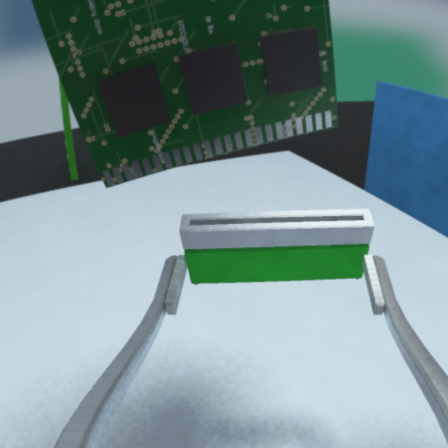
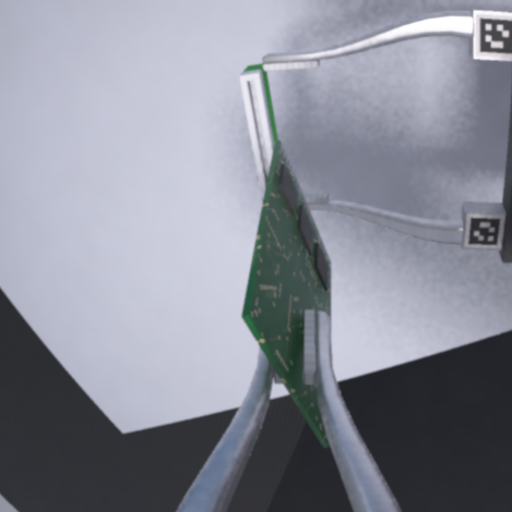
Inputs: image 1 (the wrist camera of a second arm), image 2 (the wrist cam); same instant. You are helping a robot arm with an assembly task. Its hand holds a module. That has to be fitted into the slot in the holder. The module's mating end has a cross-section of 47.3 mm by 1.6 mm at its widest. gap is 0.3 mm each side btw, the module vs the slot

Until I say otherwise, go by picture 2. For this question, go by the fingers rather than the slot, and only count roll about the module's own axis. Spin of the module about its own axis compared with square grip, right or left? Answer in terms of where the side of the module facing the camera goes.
left
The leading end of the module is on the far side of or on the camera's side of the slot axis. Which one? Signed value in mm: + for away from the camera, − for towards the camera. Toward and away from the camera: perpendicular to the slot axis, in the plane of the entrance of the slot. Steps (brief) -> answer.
Picture 2: leading end at (305, 205), slot at (261, 145)
Picture 1: leading end at (221, 153), slot at (277, 218)
Let g be the gap along the axis, d the offset away from picture 2's camera, and s the offset to the right in picture 2
s ≈ 17.8 mm
In picture 2 it looks 13.7 mm out along the axis: 0.32 g + 0.94 d - 0.14 s = 13.7
In picture 1 it looks 12.7 mm out along the axis: 0.74 g + 0.17 d - 0.65 s = 12.7
Solving: g = 31.3 mm, d = 6.6 mm
Answer: 6.6
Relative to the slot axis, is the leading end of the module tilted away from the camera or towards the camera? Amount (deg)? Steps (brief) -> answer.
If it were straight, the module would be seen about 25° from end-on
It's seen about 33° from end-on
Its tail end leans 33 - 25 = 8° away from the camera, so its leading end points towards the camera
Answer: towards, 8°
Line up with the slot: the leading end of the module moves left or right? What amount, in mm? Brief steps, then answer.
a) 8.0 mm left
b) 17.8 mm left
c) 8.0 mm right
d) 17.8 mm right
Leading end at (305, 205), slot at (261, 145)
Gap along the axis ≈ 31.3 mm
Pushed straight in, it lands at (307, 170)
Its miss has a component of 49.4 px right
Scale that way ≈ 2.78 px/mm
Offset = 49.4 / 2.78 = 17.8 mm
Answer: b
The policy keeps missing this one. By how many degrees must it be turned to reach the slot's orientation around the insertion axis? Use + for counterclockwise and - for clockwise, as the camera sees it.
-12°
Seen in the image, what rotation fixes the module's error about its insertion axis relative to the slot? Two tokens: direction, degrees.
clockwise 12
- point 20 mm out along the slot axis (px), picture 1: (277, 157)
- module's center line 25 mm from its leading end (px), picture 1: (191, 29)
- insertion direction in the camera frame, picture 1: [-0.01, 0.70, 0.71]
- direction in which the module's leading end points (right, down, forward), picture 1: [0.13, 0.71, 0.69]
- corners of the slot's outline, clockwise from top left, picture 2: (247, 81), (253, 80), (274, 204), (269, 204)
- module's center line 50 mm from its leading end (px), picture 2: (297, 323)
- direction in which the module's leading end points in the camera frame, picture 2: [0.06, -0.68, 0.73]
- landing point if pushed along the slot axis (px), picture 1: (232, 261)
